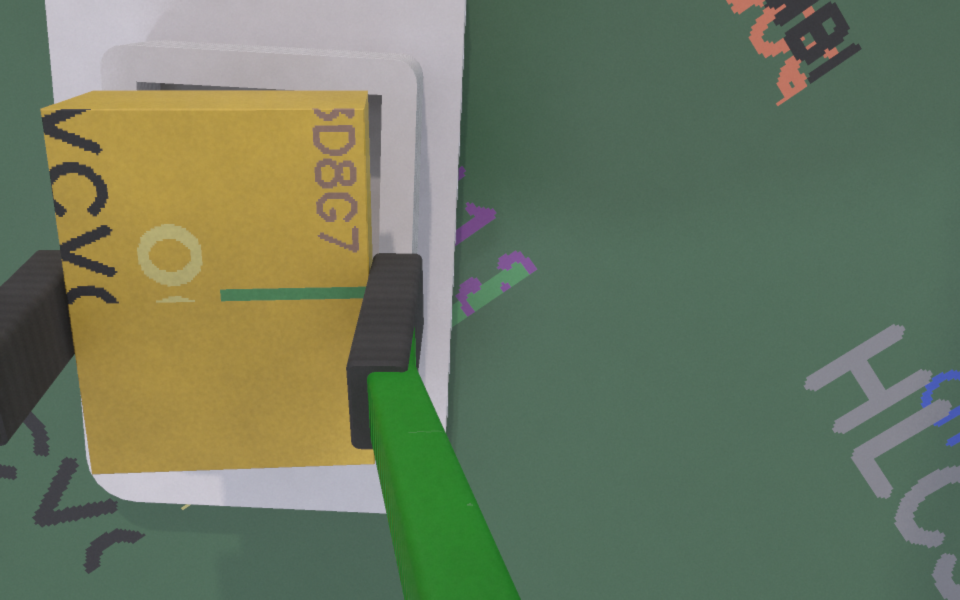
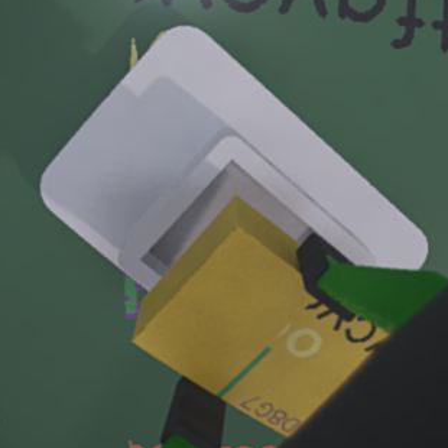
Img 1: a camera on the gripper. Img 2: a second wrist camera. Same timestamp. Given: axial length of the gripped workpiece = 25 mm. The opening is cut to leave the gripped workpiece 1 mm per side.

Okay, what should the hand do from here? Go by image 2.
Swing the gripped workpiece's tail end 5° right and 3° towards the camera, pivoting on its leading end. Turn it 2° clockwise, as seen from its tail end. Move the gripped workpiece 3.6 mm towards the camera. Then slide it straight in.
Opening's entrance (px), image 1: [262, 239]
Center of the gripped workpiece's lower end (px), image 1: [244, 256]
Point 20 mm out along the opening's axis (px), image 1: [237, 266]
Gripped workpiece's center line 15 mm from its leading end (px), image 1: [231, 282]
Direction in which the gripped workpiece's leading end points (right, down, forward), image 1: [-0.09, -0.32, 0.94]
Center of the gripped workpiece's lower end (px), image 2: [261, 302]
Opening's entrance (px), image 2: [250, 264]
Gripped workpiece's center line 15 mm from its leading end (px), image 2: [264, 327]
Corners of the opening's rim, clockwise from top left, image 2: [231, 158], [357, 265], [268, 356], [139, 260]
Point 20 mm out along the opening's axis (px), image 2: [257, 288]
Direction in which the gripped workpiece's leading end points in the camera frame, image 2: [-0.07, -0.16, 0.98]
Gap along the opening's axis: 23.0 mm
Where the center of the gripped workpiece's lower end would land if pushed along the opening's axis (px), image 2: [253, 274]
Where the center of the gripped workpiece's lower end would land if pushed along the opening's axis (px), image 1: [272, 225]
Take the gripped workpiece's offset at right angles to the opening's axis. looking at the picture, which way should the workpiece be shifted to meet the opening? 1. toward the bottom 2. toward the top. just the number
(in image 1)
1
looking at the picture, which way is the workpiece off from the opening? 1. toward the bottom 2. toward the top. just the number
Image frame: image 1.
2
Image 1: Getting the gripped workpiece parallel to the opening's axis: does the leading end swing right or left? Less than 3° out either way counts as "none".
Right
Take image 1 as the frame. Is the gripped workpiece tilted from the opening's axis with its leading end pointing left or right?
Left
